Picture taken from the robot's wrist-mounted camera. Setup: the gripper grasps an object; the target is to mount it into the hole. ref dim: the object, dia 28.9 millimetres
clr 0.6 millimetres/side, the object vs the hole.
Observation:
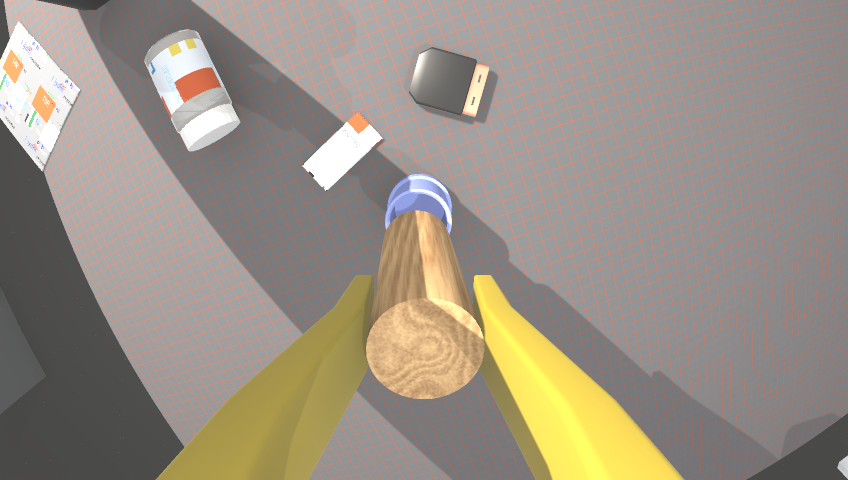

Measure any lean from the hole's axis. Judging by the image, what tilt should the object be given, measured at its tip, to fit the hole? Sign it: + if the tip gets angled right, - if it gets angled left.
2°
